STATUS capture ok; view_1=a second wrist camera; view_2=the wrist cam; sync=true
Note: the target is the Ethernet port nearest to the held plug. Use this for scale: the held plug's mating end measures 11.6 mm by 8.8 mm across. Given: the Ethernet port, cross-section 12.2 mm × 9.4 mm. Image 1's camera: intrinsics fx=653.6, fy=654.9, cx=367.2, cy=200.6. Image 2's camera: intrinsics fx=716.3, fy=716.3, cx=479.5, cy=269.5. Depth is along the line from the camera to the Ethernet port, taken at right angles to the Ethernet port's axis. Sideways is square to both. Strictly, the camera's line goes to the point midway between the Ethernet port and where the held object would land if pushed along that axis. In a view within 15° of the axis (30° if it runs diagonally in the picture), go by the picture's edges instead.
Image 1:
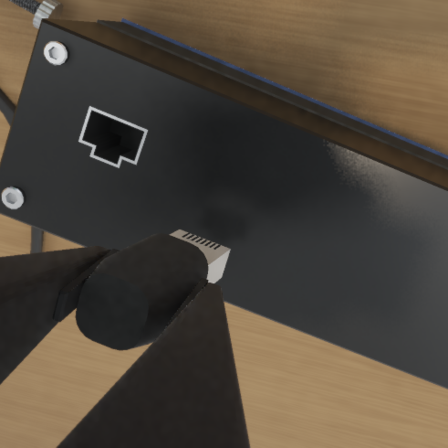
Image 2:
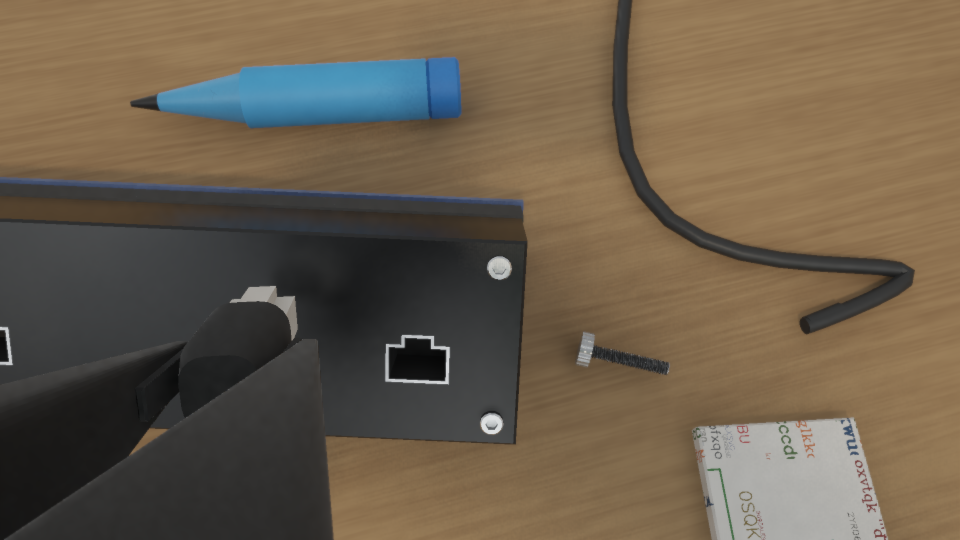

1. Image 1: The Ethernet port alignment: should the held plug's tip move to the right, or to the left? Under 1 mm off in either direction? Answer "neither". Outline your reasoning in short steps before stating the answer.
Leading end at [201, 253], Ethernet port at [113, 135]
Gap along the axis ≈ 11.3 mm
Pushed straight in, it lands at [214, 237]
Its miss has a component of 93.3 px to the right
Scale that way ≈ 4.46 px/mm
Offset = 93.3 / 4.46 = 20.9 mm
Answer: left
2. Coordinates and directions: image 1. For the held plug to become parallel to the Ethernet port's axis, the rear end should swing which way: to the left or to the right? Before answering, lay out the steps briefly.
Leading end at [201, 253]
30 mm back along its center line: [132, 298]
If it were straight, that would be at [153, 309]
The difference has a component of 20.8 px to the left
At about 6.01 px/mm, that's 20.8 / 6.01 = 3.5 mm
Its rear end leans asin(3.5 / 30) = 7° that way, so its leading end points to the right
Answer: right
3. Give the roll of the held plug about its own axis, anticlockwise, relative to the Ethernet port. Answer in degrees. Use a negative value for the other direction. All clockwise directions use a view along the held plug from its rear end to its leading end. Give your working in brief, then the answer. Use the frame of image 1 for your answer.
Across its leading end, its midline runs from [175, 243] to [226, 262]
Matched to the Ethernet port, that would run from [176, 241] to [225, 264]
So it's rolled about 4° anticlockwise
Answer: 4
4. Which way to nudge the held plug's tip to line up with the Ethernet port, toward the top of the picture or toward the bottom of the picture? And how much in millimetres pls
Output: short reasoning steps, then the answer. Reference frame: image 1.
Leading end at [201, 253], Ethernet port at [113, 135]
Gap along the axis ≈ 11.3 mm
Pushed straight in, it lands at [214, 237]
Its miss has a component of 101.9 px toward the bottom of the picture
Scale that way ≈ 4.4 px/mm
Offset = 101.9 / 4.4 = 23.2 mm
Answer: up, 23.2 mm
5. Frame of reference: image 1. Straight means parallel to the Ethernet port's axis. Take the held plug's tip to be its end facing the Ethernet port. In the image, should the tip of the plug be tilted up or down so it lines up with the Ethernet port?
up
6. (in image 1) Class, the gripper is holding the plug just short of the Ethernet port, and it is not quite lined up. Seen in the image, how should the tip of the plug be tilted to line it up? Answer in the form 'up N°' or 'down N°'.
up 4°
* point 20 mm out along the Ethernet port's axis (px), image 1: [71, 150]
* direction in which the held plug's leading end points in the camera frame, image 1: [0.13, -0.17, 0.98]
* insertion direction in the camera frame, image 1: [0.01, -0.23, 0.97]
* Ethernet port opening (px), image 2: [417, 364]
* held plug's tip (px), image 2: [265, 313]
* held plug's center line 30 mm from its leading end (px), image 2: [231, 375]
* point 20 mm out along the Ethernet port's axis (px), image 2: [406, 403]
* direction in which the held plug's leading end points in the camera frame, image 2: [-0.12, -0.25, 0.96]
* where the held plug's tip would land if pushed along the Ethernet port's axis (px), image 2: [282, 297]
